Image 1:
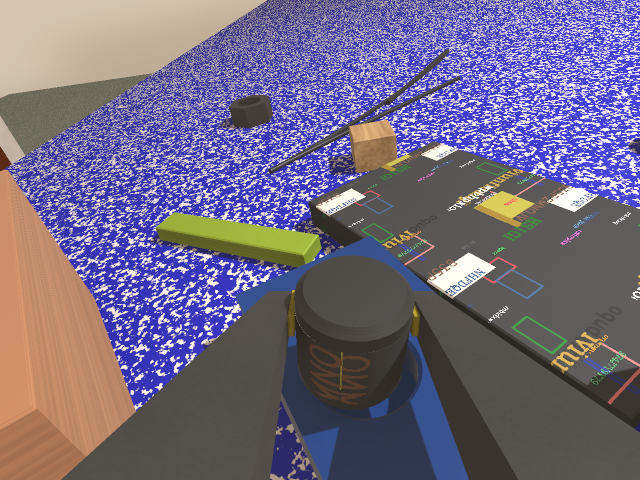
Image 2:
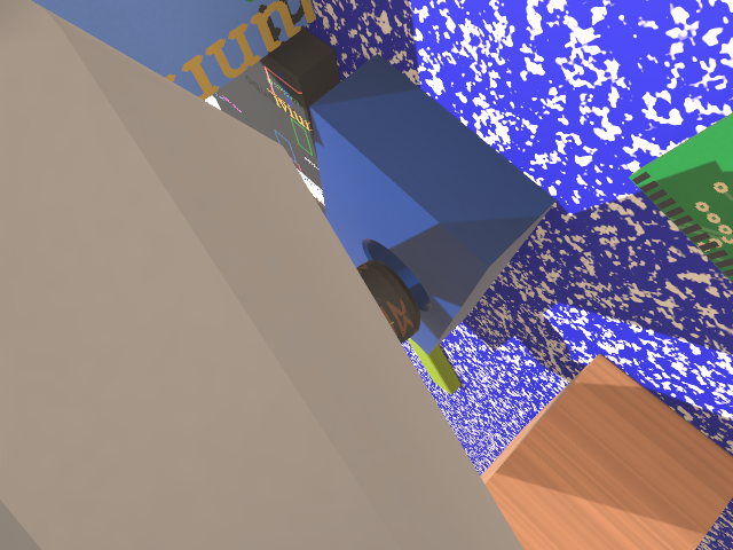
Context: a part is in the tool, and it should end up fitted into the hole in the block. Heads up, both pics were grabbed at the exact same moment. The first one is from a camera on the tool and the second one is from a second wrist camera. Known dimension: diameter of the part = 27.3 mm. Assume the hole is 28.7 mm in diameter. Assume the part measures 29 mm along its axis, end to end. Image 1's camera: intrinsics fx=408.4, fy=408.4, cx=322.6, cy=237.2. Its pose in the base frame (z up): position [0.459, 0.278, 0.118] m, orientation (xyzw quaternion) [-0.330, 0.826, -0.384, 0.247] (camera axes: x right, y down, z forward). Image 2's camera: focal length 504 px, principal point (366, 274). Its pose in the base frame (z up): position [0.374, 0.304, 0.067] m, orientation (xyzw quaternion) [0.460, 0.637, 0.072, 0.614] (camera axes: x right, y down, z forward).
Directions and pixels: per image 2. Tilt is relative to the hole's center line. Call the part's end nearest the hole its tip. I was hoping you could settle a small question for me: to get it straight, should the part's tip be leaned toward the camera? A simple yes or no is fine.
Yes
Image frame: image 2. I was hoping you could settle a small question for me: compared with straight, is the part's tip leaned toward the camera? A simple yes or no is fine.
No
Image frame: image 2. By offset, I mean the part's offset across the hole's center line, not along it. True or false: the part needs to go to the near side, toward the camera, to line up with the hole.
False
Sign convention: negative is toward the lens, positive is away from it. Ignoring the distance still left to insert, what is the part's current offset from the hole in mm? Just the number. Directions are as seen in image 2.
-1.0
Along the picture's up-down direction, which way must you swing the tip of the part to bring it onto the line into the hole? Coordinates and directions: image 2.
Upward
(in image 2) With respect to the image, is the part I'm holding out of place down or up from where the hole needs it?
down
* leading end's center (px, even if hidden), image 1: (349, 366)
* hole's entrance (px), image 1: (364, 366)
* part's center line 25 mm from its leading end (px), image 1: (353, 298)
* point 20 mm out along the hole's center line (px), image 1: (357, 317)
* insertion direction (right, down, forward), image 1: [0.15, 0.80, 0.58]
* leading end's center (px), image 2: (397, 292)
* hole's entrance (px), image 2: (395, 275)
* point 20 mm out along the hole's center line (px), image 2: (350, 317)
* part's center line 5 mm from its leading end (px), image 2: (384, 301)
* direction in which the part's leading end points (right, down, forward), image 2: [0.80, -0.53, 0.27]
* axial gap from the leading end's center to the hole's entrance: 3.8 mm
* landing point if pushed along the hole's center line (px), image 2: (405, 284)
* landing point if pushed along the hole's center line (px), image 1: (351, 374)
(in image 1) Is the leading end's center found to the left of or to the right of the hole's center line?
left
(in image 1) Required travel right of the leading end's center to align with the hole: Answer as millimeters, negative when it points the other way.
4.0
